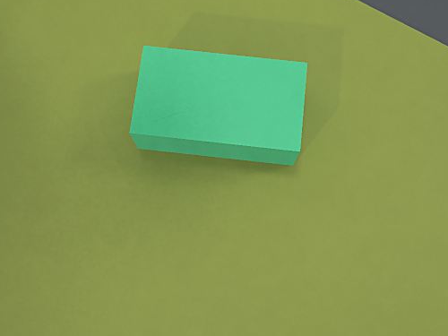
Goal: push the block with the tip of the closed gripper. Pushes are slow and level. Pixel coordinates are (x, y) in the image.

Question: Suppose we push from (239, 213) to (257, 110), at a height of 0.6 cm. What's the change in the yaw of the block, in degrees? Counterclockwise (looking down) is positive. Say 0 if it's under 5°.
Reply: 34
